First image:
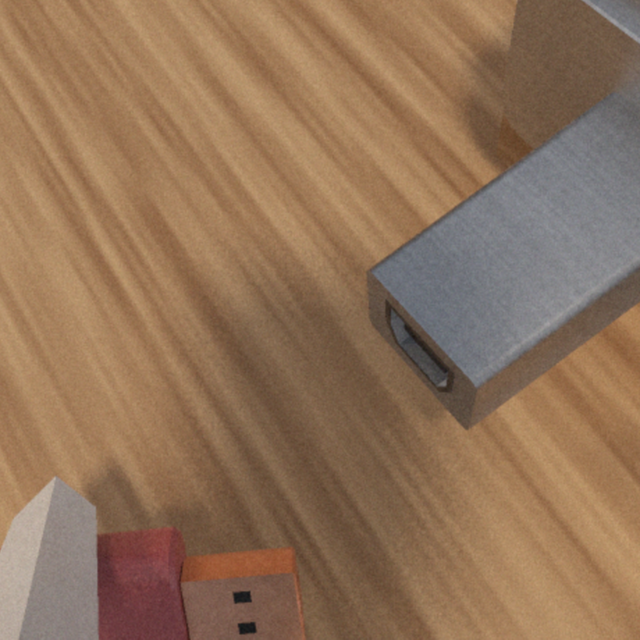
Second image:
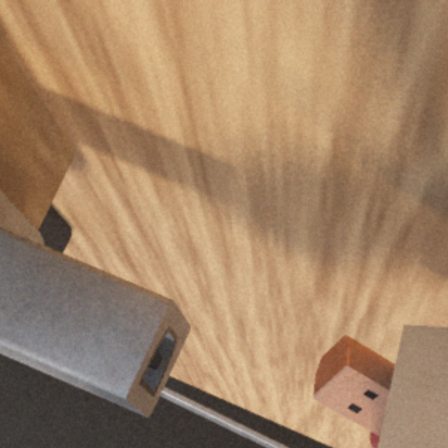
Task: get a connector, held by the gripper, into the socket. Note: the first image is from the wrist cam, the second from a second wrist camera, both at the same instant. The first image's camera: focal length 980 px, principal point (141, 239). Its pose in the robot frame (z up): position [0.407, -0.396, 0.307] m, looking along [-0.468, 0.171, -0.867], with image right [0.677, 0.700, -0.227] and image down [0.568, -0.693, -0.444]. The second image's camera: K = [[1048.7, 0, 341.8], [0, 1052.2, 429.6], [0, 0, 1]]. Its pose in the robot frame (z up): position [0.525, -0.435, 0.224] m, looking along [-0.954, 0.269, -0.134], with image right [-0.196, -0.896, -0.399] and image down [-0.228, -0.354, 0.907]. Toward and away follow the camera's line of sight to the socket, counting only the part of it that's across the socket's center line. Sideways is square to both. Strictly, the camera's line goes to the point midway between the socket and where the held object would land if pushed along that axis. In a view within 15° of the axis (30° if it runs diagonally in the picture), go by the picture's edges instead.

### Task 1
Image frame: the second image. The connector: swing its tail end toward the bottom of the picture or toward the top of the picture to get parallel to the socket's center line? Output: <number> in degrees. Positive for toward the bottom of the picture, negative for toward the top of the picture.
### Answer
-6
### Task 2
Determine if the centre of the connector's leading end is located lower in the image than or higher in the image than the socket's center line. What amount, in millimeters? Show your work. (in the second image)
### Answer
Tip at (331, 363), socket at (160, 361)
Gap along the axis ≈ 24.6 mm
Pushed straight in, it lands at (168, 294)
Its miss has a component of 64.2 px toward the top of the picture
Scale that way ≈ 7.01 px/mm
Offset = 64.2 / 7.01 = 9.2 mm
So: 9.2 mm higher
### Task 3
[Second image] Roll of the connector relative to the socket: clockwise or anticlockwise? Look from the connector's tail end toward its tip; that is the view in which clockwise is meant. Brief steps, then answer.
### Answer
Across its tip, its midline runs from (313, 379) to (348, 346)
Matched to the socket, that would run from (319, 363) to (343, 363)
So it's rolled about 39° clockwise
So: Clockwise
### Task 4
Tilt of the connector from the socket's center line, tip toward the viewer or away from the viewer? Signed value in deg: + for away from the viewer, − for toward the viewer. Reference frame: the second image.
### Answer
-29
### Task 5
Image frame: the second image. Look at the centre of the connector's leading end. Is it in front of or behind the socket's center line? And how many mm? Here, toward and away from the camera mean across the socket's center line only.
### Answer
9.3 mm in front
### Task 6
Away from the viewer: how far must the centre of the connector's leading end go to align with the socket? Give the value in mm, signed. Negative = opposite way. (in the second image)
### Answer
+9.3
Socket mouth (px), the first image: (418, 352)
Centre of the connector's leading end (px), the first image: (299, 588)
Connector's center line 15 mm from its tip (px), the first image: (159, 600)
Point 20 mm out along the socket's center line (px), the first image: (266, 464)
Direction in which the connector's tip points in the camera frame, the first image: [0.98, -0.14, -0.15]
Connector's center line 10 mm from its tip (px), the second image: (387, 396)
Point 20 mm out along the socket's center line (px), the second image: (283, 414)
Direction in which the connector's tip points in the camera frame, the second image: [-0.79, -0.44, -0.42]
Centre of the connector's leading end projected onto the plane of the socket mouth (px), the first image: (483, 449)
